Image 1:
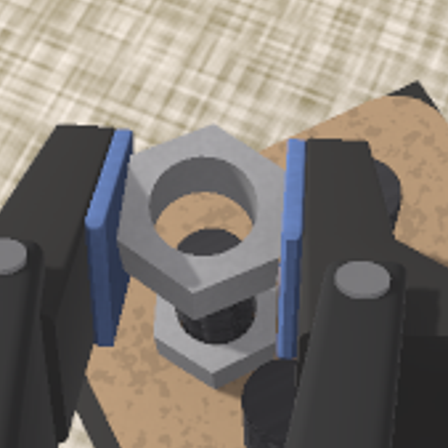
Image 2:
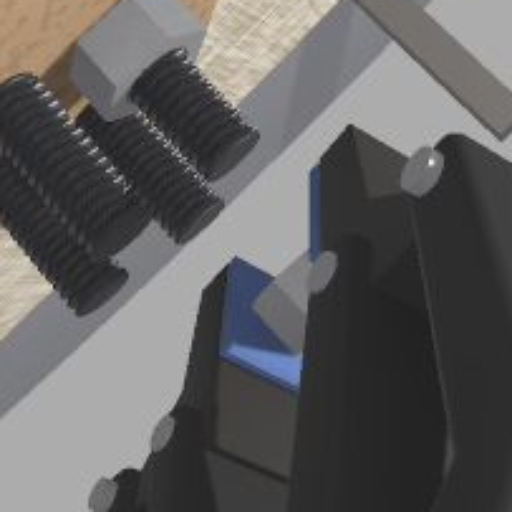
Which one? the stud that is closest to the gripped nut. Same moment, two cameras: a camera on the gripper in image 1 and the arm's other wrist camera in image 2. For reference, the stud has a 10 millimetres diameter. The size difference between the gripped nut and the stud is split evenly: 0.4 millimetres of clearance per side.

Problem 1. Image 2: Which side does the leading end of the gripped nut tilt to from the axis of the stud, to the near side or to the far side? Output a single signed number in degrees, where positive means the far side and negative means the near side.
-1

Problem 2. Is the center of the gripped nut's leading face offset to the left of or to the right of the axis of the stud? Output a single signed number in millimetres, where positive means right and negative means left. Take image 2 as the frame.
-2.0

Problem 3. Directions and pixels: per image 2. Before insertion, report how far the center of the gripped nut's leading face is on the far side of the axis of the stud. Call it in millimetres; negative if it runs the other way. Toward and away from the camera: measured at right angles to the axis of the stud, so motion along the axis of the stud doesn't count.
-2.9

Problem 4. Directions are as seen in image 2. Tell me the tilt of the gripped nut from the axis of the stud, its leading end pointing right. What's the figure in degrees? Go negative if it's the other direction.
2
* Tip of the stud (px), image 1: [211, 263]
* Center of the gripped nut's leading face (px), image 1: [204, 238]
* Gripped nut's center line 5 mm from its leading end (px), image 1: [203, 219]
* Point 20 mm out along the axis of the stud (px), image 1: [203, 192]
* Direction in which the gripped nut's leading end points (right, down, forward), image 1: [-0.09, 0.55, 0.83]
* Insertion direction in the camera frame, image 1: [-0.06, 0.55, 0.83]
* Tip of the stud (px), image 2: [233, 158]
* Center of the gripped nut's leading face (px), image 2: [306, 256]
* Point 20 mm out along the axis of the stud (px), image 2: [341, 270]
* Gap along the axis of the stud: 16.0 mm
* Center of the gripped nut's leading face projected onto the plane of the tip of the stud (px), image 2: [219, 165]
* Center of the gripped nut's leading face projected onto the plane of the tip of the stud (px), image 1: [210, 291]

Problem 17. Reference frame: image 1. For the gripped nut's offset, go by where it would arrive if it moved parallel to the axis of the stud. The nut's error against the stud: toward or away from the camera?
Toward

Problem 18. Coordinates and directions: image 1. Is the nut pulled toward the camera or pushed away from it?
pulled

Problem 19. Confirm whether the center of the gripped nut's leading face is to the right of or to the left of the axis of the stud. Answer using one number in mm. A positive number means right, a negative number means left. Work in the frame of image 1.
-0.5
